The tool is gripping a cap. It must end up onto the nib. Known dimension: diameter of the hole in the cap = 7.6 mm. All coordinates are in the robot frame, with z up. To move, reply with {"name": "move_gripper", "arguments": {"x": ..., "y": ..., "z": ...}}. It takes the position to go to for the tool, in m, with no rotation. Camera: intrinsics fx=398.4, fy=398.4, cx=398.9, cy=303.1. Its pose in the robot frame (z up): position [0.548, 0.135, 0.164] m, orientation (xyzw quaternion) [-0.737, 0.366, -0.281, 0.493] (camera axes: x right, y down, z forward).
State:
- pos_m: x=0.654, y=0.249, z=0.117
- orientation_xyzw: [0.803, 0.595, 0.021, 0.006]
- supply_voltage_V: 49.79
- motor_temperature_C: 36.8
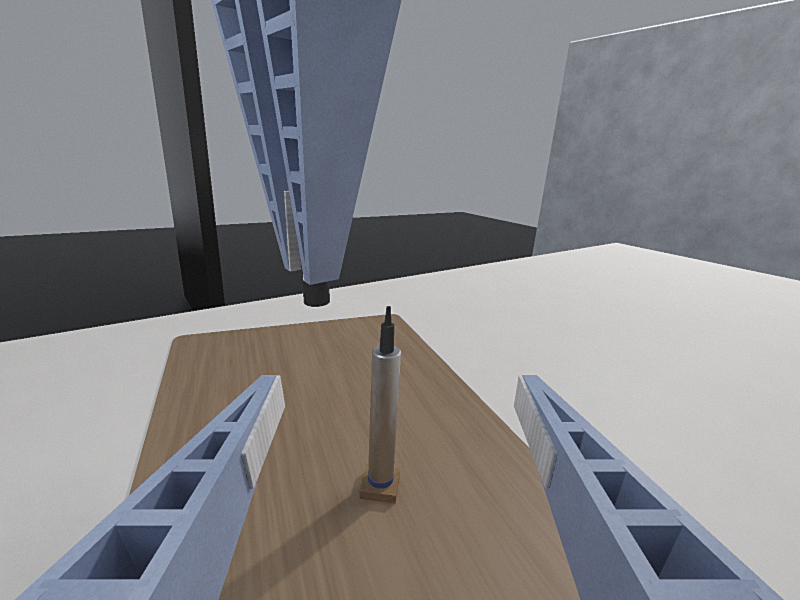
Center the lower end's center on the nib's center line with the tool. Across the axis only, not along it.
{"name": "move_gripper", "arguments": {"x": 0.678, "y": 0.230, "z": 0.117}}

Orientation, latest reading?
[0.803, 0.595, 0.021, 0.006]
